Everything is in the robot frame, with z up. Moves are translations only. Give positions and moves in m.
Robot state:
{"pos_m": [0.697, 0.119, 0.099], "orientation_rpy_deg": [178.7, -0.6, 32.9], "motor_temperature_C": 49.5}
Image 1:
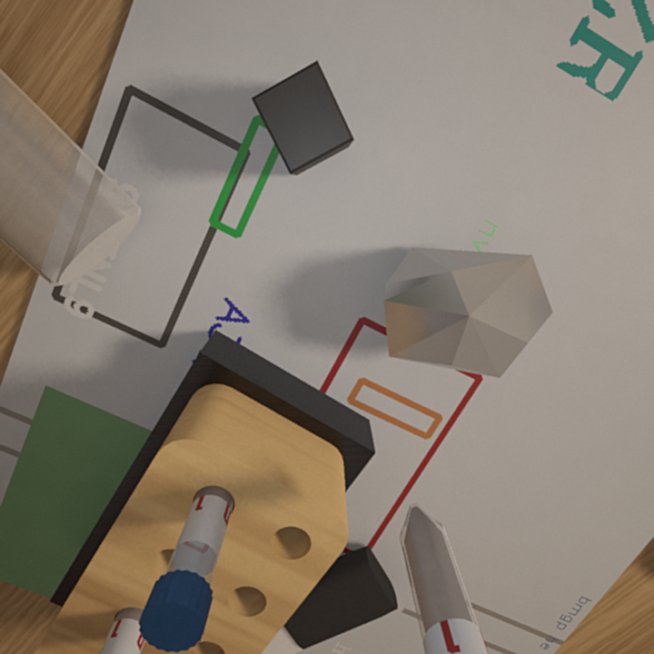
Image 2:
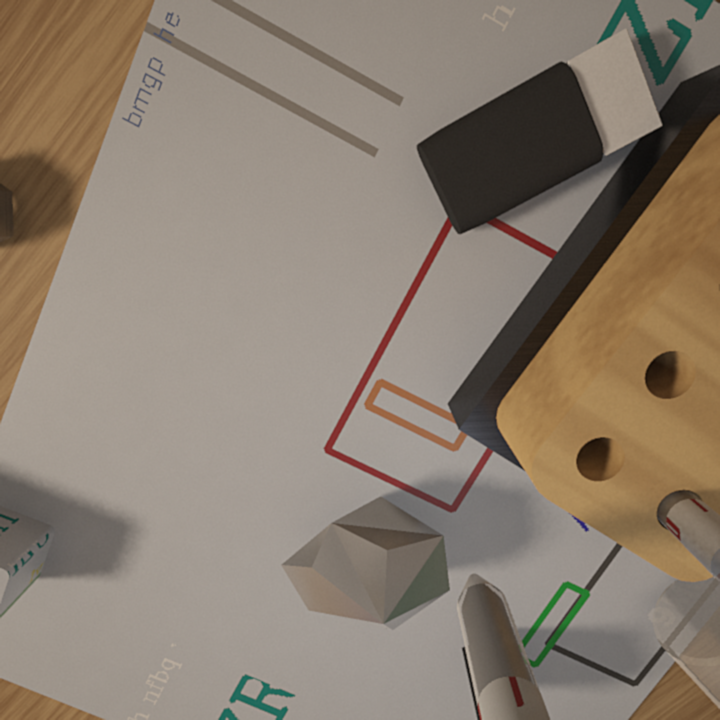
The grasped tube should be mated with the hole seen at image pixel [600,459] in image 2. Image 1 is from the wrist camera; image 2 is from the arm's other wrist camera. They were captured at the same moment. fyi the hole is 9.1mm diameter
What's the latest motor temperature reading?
49.5 C
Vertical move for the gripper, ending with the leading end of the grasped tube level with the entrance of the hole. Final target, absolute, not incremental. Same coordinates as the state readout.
[0.697, 0.119, 0.088]
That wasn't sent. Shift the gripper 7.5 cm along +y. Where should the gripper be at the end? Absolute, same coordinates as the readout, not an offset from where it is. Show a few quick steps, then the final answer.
Now at [0.697, 0.119, 0.099]
Move by [0.000, 0.075, 0.000]
x: 0.697 + 0.000 = 0.697
y: 0.119 + 0.075 = 0.194
z: 0.099 + 0.000 = 0.099
So: [0.697, 0.194, 0.099]
